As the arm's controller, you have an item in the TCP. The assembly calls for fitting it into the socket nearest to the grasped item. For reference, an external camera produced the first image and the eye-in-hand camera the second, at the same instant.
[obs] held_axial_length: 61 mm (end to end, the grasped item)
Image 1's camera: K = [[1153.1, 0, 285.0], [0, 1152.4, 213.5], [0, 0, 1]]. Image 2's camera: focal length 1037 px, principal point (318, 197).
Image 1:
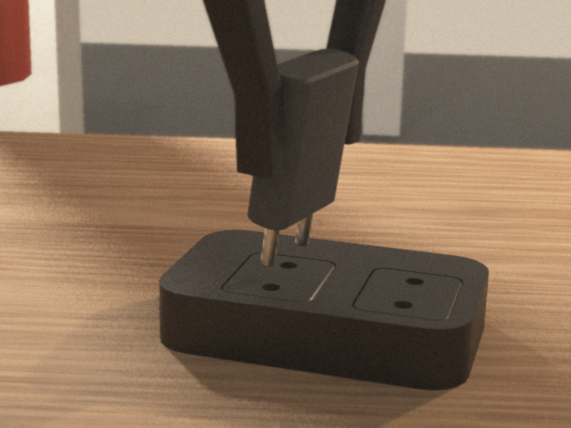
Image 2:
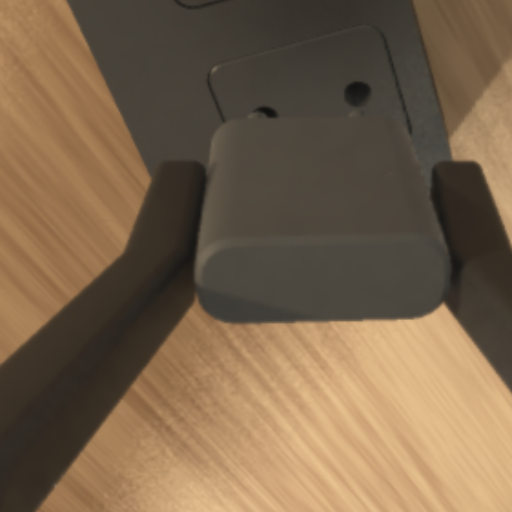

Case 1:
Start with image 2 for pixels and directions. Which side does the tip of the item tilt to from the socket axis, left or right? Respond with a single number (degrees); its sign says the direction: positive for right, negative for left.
-2
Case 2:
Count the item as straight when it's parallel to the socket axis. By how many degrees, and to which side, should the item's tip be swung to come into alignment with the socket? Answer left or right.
2 degrees, right
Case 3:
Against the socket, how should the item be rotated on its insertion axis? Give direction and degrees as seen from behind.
Anticlockwise 17°
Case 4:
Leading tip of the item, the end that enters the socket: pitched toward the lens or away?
Away
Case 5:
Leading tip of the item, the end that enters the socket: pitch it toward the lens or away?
Toward the lens
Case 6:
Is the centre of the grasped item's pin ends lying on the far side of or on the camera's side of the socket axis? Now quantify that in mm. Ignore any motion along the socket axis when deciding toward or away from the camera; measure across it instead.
1.3 mm to the camera's side
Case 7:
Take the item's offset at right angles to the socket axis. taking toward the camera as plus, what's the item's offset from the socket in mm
+1.3 mm
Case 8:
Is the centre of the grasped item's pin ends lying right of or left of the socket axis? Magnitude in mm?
0.5 mm left
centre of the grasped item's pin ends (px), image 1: (284, 253)
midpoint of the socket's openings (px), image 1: (279, 276)
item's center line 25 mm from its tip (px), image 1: (296, 179)
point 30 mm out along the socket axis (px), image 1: (282, 182)
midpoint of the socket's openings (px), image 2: (311, 106)
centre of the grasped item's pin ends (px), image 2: (308, 120)
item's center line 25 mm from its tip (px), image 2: (313, 174)
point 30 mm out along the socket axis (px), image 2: (309, 193)
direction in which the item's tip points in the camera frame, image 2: [-0.04, -0.43, 0.90]
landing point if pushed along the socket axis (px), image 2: (308, 101)
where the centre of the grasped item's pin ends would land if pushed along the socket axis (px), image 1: (284, 276)
